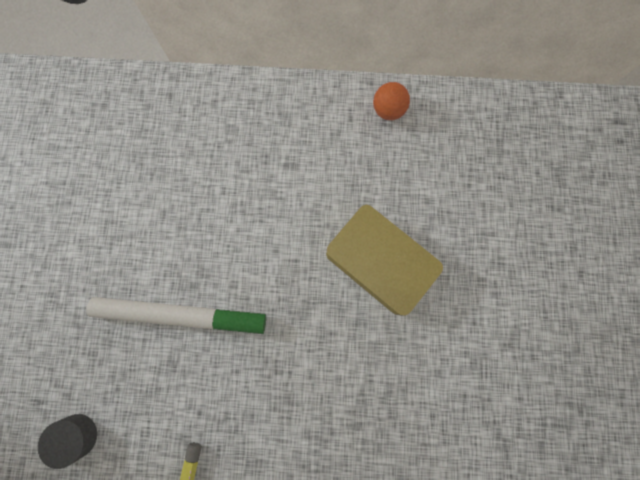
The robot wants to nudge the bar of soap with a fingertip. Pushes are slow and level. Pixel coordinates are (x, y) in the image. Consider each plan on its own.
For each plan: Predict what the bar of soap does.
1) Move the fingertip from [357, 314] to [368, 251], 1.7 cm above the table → It slides, and turns clockwise by about 30° (seen from above).
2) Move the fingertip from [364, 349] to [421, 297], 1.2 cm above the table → It slides, and turns counterclockwise by about 25° (seen from above).
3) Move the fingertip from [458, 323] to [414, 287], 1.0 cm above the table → It slides along with almost no turn.
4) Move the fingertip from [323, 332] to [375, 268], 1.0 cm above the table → It slides along with almost no turn.
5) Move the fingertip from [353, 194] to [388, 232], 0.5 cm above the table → It slides, and turns clockwise by about 20° (seen from above).
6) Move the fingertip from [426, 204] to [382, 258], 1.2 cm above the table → It slides along with almost no turn.
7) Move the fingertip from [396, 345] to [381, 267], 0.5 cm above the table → It slides, and turns counterclockwise by about 10° (seen from above).
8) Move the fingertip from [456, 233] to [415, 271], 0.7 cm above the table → It slides, and turns clockwise by about 20° (seen from above).
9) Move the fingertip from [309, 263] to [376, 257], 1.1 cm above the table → It slides, and turns clockwise by about 15° (seen from above).
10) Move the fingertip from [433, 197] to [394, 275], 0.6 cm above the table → It slides, and turns clockwise by about 35° (seen from above).
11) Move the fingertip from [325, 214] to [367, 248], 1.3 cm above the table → It slides along with almost no turn.
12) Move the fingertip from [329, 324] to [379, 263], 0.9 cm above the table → It slides along with almost no turn.
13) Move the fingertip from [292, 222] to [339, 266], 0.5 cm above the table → It slides, and turns counterclockwise by about 15° (seen from above).
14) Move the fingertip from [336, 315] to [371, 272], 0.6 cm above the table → It slides along with almost no turn.
